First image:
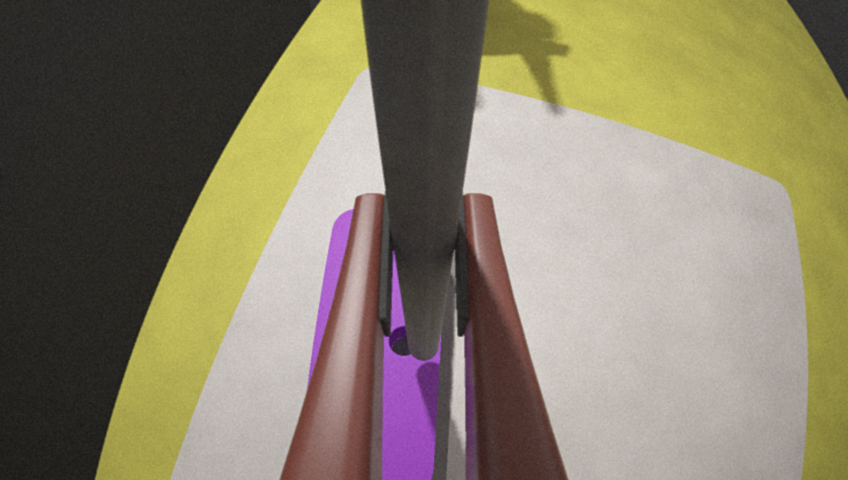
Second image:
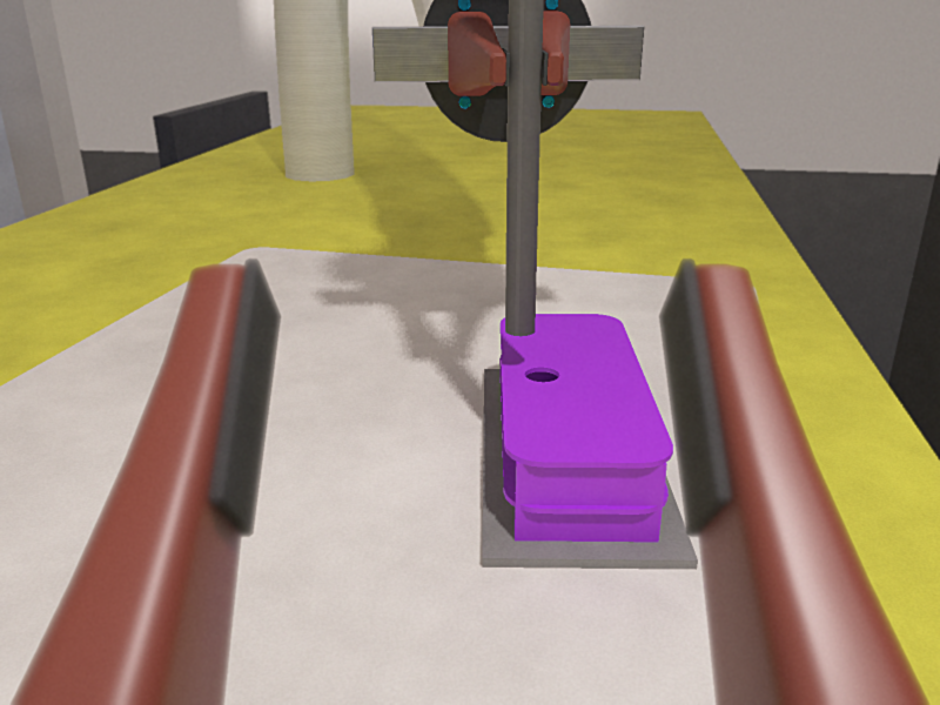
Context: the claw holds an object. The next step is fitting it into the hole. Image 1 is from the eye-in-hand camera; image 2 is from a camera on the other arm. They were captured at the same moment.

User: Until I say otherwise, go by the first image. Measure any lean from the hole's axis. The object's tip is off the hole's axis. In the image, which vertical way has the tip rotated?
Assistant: Up

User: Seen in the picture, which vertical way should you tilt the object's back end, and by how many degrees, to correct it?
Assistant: Up, 2°

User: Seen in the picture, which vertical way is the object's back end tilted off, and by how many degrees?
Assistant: Down, 2°

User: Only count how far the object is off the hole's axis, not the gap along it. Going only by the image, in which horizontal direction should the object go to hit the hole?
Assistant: Leftward

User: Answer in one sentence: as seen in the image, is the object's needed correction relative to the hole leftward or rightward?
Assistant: Its needed correction is leftward.

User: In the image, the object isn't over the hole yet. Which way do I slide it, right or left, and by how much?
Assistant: Left, 7.8 mm

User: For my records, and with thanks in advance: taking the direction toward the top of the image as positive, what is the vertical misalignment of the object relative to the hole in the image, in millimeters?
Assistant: -5.9 mm

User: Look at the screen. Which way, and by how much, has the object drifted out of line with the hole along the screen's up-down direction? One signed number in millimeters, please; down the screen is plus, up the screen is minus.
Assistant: +5.9 mm
